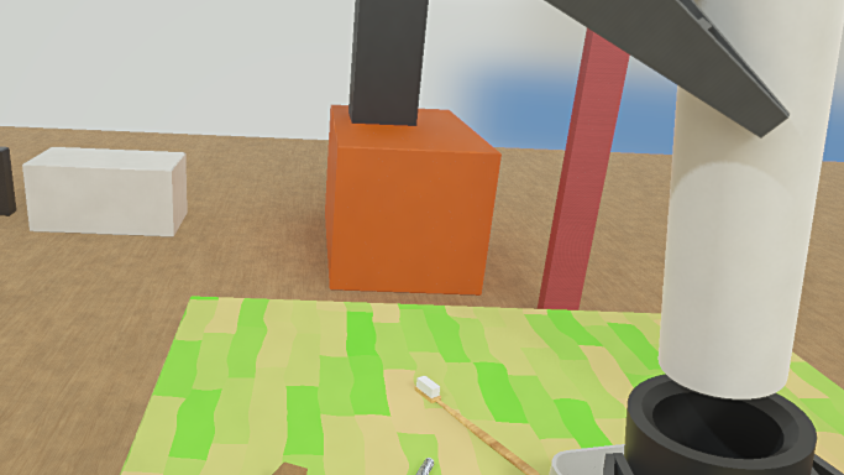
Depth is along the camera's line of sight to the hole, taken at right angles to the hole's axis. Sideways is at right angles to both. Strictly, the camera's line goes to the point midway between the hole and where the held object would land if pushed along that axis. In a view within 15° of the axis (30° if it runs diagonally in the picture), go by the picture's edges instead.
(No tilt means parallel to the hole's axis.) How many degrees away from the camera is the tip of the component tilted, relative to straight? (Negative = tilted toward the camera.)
2°

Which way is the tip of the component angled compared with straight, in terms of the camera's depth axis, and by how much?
Away from the camera, 2°

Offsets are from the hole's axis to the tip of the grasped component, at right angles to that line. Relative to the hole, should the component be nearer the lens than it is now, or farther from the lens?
Nearer

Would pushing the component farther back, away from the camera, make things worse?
Yes

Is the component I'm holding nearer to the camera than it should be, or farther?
It's farther than it should be.
